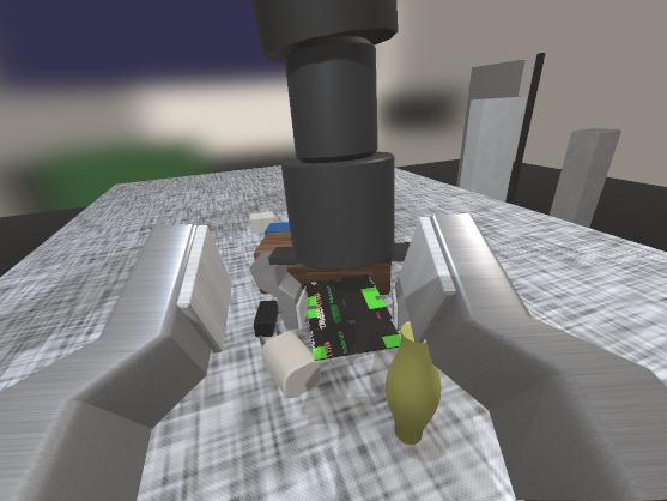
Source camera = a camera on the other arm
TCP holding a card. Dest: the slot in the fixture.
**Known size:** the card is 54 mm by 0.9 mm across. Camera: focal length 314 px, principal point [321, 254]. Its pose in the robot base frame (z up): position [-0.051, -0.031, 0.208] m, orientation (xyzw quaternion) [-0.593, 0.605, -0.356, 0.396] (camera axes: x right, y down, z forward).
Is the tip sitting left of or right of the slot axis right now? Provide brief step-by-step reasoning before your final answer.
Tip at [336, 279], slot at [339, 273]
Gap along the axis ≈ 7.9 mm
Pushed straight in, it lands at [337, 274]
Its miss has a component of 2.1 px left
Scale that way ≈ 1.19 px/mm
Offset = 2.1 / 1.19 = 1.8 mm
Answer: left
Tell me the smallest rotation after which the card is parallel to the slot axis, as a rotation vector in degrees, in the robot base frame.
[0, 0, -12]
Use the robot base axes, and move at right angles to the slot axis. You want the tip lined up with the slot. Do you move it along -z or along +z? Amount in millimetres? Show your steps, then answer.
Move right ≈ 1.8 mm, along [-0.08, -0.99, -0.12]
Move farther from the camera ≈ -1.0 mm, along [0.01, 0.12, -0.99]
z: 1.8 × -0.12 + -1.0 × -0.99 = 0.8 mm
Answer: 0.8 mm +z
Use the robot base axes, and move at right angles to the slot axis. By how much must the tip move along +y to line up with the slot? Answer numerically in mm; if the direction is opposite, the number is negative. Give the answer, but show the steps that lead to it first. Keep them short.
Move right ≈ 1.8 mm, along [-0.08, -0.99, -0.12]
Move farther from the camera ≈ -1.0 mm, along [0.01, 0.12, -0.99]
y: 1.8 × -0.99 + -1.0 × 0.12 = -1.9 mm
Answer: -1.9
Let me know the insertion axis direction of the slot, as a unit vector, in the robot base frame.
[1.00, -0.08, 0.00]
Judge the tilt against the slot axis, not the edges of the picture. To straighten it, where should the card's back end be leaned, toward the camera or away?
It should be leaned away from the camera.
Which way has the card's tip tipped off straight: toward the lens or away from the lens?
Away from the lens, by 2°.
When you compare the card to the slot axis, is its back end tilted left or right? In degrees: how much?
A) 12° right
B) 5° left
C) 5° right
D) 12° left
A
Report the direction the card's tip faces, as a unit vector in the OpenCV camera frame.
[-0.12, -0.42, 0.90]
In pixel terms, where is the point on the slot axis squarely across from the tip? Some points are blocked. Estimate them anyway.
[338, 278]
